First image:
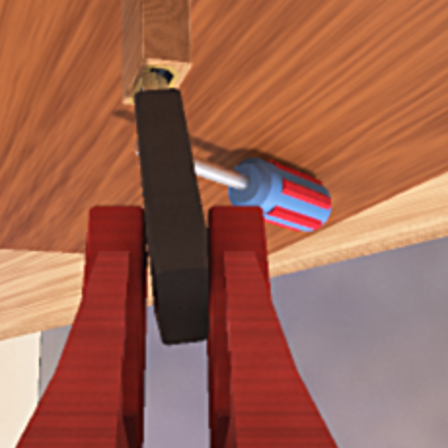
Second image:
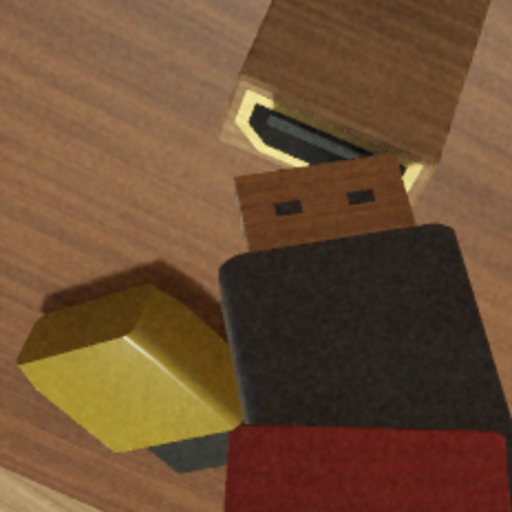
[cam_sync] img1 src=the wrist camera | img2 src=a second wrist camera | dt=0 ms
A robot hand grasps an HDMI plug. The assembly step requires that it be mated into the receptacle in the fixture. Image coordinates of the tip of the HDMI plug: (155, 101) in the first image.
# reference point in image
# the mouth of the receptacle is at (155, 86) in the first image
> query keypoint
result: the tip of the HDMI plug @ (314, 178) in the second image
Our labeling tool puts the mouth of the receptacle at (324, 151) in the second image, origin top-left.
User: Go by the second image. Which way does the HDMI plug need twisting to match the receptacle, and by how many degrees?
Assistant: Clockwise, 16°
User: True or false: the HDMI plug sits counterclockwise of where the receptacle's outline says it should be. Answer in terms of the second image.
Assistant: True.
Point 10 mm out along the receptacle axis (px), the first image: (156, 134)
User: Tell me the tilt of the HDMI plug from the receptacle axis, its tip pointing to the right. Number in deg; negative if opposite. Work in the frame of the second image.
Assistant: -28
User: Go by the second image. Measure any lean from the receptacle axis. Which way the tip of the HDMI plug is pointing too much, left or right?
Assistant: It points too much to the left.
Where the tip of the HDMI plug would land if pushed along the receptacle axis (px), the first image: (155, 85)
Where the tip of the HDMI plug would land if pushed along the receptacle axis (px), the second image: (324, 151)
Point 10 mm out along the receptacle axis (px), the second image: (291, 235)
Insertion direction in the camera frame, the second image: [0.26, -0.77, 0.58]
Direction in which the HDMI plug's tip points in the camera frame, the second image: [-0.21, -0.84, 0.50]
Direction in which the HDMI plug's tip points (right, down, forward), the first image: [-0.11, -0.63, 0.77]
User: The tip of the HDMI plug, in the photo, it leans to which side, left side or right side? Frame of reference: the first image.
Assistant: left
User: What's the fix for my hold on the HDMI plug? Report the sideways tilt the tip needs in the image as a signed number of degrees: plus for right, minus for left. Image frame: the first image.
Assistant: 4°
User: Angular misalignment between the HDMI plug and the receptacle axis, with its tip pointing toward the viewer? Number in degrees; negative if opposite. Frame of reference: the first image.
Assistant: -28
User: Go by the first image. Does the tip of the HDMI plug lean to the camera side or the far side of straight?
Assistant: It leans to the far side, by 28°.
